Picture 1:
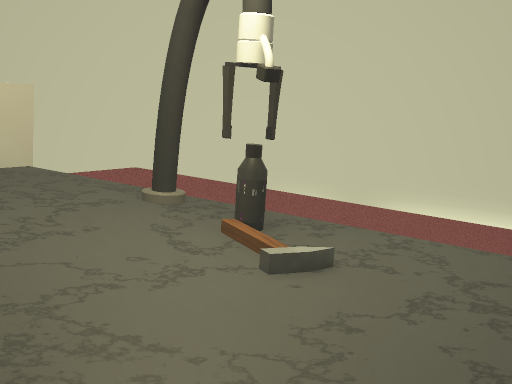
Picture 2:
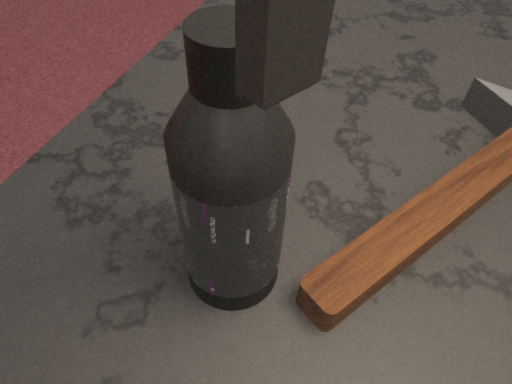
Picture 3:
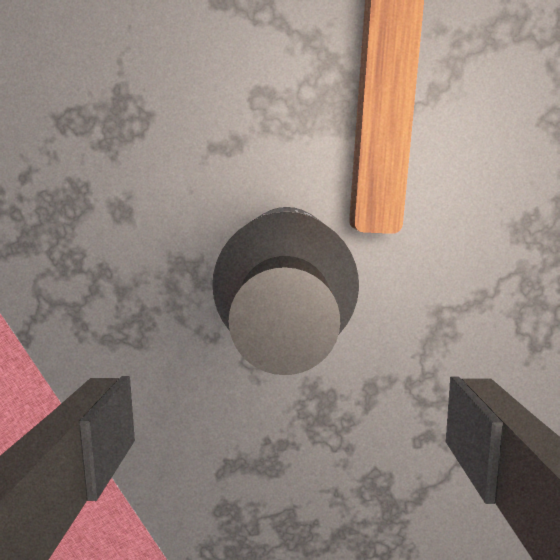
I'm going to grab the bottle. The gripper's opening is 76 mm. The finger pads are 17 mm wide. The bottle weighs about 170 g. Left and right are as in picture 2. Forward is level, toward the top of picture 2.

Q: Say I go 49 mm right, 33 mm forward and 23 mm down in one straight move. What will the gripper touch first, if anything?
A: Nothing
